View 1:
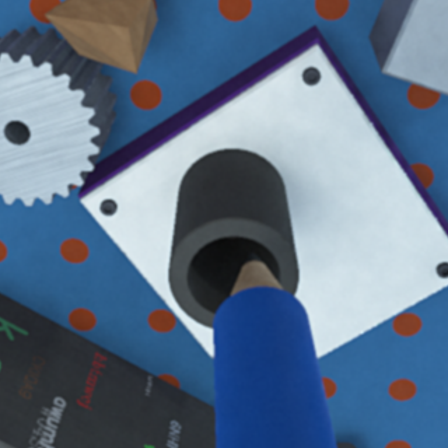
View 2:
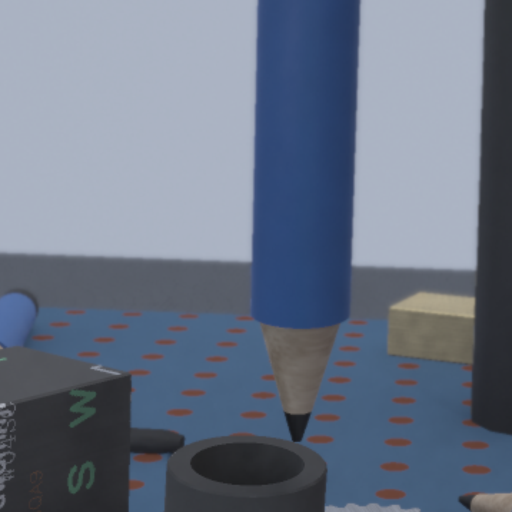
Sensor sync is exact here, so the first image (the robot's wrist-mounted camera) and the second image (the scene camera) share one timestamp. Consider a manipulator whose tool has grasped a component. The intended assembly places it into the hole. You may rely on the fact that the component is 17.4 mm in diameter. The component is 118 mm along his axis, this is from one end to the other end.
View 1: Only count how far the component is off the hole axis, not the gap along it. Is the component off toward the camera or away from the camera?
toward the camera
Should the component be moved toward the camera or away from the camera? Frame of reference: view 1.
away from the camera
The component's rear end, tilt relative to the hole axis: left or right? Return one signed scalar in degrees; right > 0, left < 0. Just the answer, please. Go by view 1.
+2
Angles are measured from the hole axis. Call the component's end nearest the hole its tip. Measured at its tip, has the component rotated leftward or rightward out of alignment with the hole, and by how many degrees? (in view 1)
Leftward, 2°
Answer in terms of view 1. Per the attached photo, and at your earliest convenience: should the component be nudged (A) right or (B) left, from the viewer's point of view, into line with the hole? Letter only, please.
B
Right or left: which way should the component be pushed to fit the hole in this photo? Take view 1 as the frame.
It should be pushed to the left.
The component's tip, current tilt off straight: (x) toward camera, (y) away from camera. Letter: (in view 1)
x
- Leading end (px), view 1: (252, 256)
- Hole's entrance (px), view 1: (233, 277)
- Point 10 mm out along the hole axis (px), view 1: (234, 303)
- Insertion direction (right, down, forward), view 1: [0.00, -0.34, 0.94]
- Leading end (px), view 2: (296, 440)
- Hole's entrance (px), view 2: (247, 463)
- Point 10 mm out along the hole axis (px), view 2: (251, 410)
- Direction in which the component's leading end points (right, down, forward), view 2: [-0.05, 0.99, 0.16]
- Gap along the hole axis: 6.5 mm
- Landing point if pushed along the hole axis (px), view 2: (294, 475)
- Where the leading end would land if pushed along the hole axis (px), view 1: (251, 240)
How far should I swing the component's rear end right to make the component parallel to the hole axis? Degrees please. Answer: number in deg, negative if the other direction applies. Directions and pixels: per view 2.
+2
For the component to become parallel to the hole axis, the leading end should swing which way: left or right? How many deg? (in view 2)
Left, 2°
